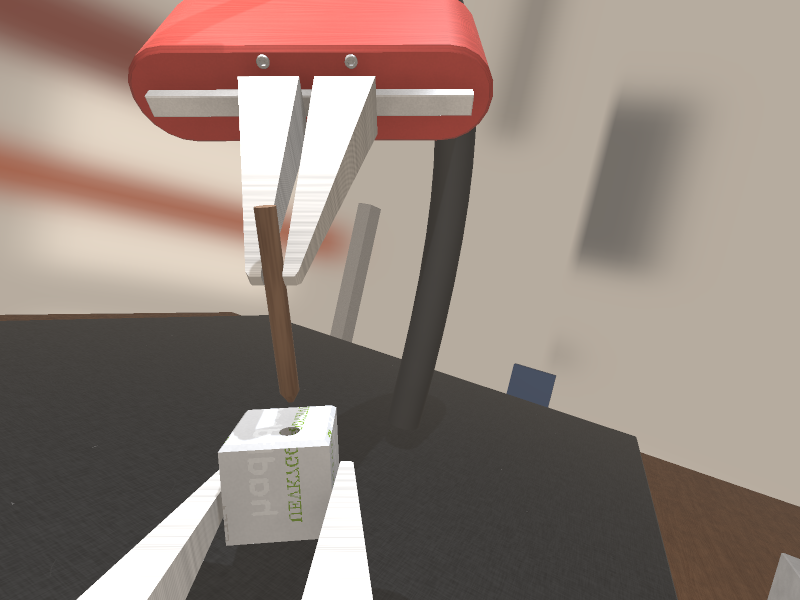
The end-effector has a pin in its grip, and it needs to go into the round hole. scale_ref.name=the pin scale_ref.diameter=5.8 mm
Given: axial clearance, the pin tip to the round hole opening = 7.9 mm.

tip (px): (291, 401)
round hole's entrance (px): (289, 431)
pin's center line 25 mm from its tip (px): (280, 324)
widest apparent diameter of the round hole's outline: 21 px
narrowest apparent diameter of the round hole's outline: 8 px
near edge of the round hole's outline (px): (289, 435)
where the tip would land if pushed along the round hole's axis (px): (292, 426)
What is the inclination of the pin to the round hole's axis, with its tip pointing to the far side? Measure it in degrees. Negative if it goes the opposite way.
10
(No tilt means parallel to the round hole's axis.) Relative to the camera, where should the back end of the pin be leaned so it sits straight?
Away from the camera
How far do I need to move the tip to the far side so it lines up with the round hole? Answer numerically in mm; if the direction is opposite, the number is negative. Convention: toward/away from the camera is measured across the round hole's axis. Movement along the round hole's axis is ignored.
-3
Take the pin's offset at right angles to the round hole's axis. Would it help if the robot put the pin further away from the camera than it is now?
No
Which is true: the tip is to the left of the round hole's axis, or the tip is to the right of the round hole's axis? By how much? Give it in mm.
1 mm right
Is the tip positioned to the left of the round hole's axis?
no
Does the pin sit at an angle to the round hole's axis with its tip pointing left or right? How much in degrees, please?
3 degrees right
